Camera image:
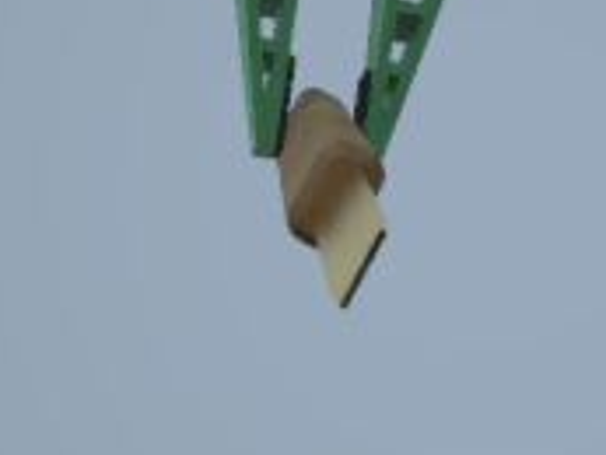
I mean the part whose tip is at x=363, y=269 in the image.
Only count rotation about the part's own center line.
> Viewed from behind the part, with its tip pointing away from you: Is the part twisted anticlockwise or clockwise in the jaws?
Anticlockwise

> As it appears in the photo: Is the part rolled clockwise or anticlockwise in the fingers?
Clockwise

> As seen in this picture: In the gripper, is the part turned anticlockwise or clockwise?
Clockwise
